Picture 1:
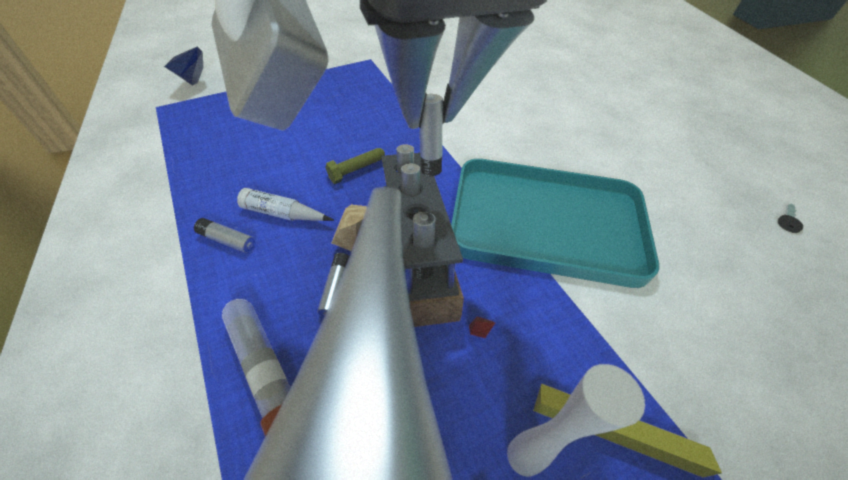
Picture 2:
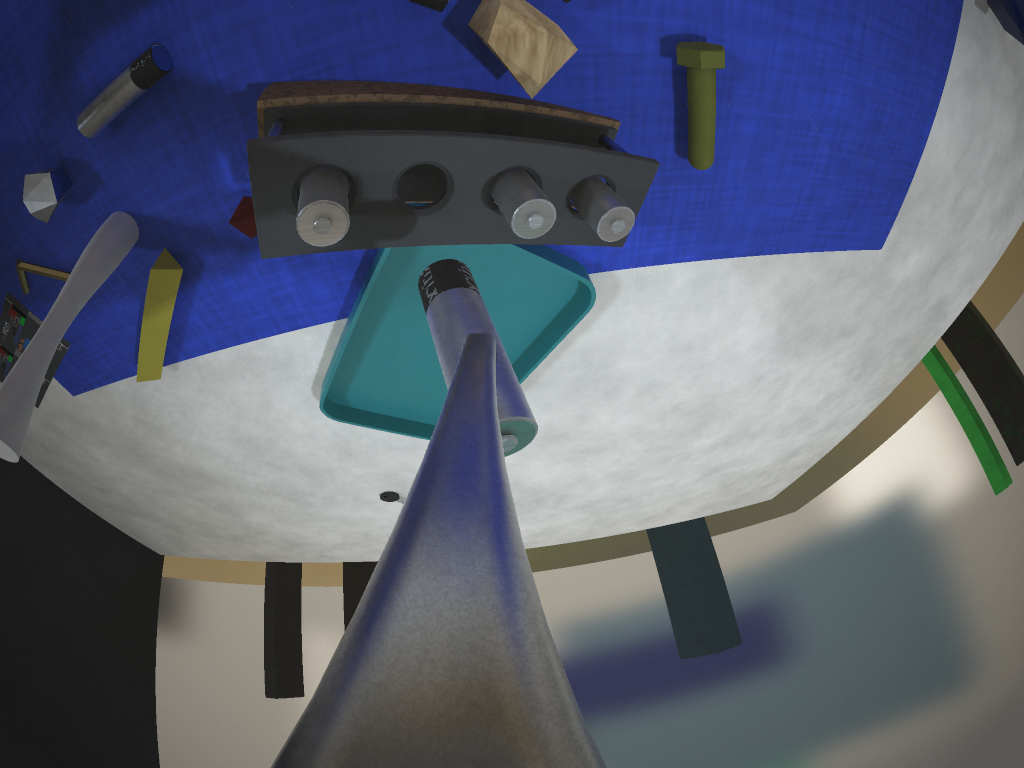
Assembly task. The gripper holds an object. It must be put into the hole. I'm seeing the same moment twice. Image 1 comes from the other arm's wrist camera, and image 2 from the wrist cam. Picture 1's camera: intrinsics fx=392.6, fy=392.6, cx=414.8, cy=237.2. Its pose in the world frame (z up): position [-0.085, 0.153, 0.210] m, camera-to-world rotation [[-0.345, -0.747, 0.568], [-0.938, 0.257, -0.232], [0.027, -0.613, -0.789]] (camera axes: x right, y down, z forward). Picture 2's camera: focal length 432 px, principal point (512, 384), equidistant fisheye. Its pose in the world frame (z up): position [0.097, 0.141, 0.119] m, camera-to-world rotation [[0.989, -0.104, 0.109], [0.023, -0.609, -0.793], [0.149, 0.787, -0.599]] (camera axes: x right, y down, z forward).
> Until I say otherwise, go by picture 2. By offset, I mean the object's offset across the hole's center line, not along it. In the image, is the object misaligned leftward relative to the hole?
Yes
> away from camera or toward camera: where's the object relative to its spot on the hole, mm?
away from camera, 9.6 mm
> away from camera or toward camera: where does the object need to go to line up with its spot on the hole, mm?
toward camera, 9.6 mm
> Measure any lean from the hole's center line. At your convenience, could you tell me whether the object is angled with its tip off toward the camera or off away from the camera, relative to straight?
Away
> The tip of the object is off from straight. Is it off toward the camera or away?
away
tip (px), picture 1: (431, 170)
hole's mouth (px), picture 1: (416, 211)
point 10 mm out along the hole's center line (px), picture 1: (416, 200)
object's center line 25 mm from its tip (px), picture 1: (431, 137)
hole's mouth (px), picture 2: (423, 189)
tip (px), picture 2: (444, 280)
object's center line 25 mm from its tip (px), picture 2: (468, 347)
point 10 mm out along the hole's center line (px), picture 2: (429, 205)
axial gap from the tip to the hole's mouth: 32.9 mm
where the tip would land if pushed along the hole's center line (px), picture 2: (422, 217)
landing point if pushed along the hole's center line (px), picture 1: (430, 209)
